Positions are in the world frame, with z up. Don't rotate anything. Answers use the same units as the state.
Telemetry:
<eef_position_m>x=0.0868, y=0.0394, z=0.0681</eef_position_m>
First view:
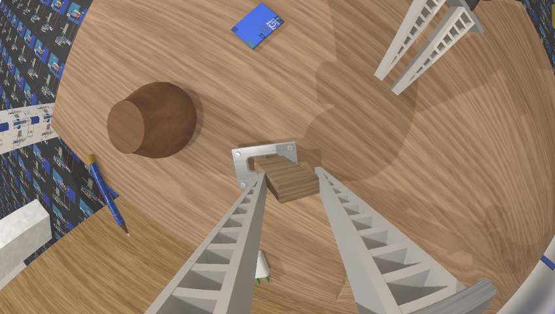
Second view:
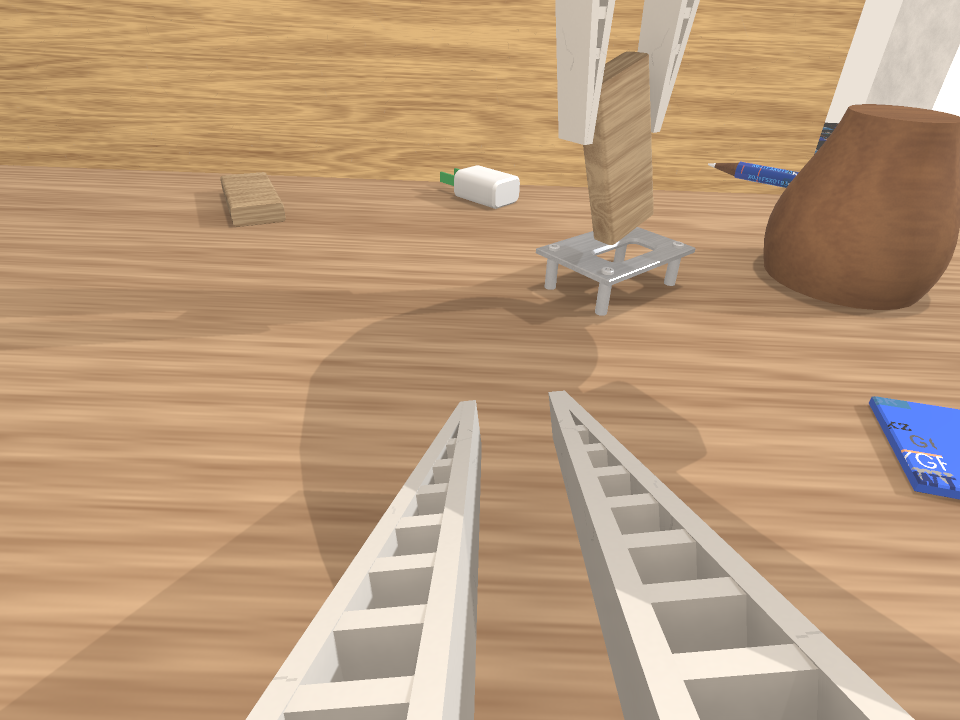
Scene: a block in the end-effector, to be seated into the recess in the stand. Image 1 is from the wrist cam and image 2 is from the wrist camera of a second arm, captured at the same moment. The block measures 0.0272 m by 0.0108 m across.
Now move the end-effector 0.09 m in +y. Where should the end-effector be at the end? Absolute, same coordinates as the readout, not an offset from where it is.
x=0.0868, y=0.1294, z=0.0681
